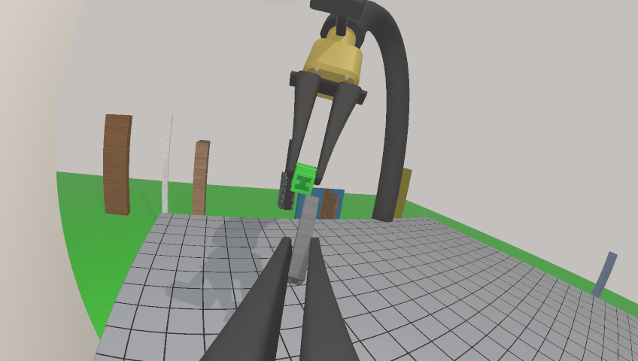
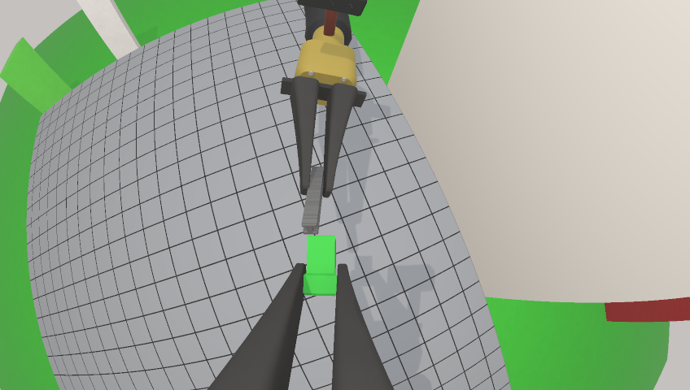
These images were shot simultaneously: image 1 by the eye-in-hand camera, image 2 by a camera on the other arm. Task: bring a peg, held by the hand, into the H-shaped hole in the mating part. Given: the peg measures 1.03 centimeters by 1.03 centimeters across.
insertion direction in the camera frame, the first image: [-0.02, -0.23, 0.97]
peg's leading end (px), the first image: [311, 199]
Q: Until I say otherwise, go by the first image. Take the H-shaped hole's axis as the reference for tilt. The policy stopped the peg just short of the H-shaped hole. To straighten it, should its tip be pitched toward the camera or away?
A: Its tip should be pitched away from the camera.
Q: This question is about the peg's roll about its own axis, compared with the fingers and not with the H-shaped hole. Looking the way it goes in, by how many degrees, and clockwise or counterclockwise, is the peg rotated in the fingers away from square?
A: It's rotated 15.1° clockwise away from square.
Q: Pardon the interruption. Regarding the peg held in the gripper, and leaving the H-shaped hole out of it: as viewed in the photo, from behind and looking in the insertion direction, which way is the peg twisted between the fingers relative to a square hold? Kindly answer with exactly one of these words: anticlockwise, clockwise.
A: clockwise
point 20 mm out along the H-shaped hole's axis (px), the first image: [301, 190]
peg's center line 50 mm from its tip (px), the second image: [316, 184]
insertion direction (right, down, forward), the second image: [0.00, 0.94, -0.33]
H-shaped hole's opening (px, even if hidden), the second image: [322, 237]
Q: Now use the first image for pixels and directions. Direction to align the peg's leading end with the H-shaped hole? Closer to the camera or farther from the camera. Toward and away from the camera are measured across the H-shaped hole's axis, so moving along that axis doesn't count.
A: closer
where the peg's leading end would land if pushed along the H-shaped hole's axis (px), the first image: [311, 197]
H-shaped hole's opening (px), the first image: [302, 183]
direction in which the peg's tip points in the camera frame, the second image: [-0.01, 0.65, -0.76]
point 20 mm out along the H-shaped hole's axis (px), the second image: [323, 207]
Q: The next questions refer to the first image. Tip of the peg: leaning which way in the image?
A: Right
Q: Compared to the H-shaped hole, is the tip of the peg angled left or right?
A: Right.
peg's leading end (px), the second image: [309, 229]
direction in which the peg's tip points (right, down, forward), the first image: [0.12, -0.67, 0.73]
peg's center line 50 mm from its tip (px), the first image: [300, 255]
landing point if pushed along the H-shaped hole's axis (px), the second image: [309, 239]
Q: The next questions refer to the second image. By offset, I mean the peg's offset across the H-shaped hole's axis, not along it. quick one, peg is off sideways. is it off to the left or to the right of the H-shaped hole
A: to the left
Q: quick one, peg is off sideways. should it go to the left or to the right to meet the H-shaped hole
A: to the right
